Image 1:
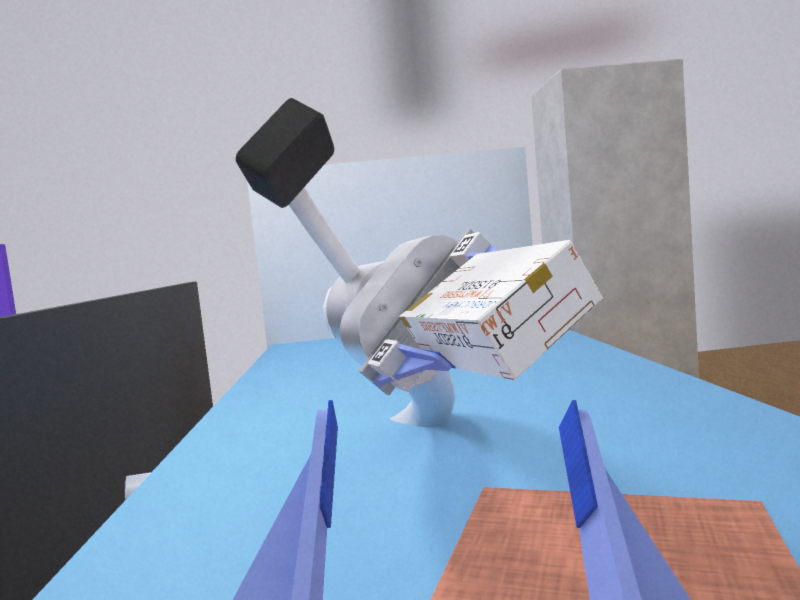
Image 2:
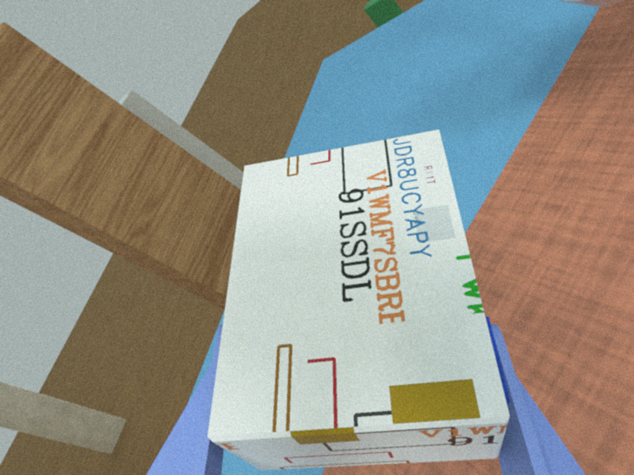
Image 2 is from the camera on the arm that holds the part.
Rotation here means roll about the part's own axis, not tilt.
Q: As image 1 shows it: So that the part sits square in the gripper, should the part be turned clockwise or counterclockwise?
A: Counterclockwise

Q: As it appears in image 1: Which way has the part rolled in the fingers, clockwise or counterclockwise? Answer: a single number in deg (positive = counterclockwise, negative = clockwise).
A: -14.0

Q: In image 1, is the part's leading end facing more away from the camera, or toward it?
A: Toward
